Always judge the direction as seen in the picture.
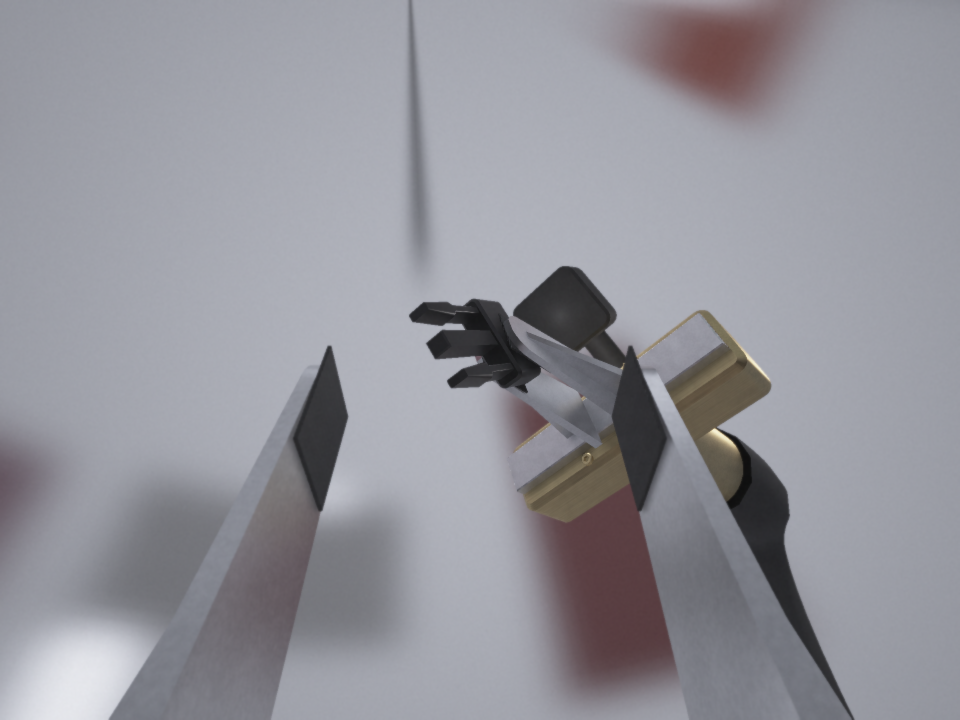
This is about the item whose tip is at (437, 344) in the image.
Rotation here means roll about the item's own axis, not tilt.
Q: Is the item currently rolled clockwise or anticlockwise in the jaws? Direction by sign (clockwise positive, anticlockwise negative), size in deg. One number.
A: 4
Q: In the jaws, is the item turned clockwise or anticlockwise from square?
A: Clockwise
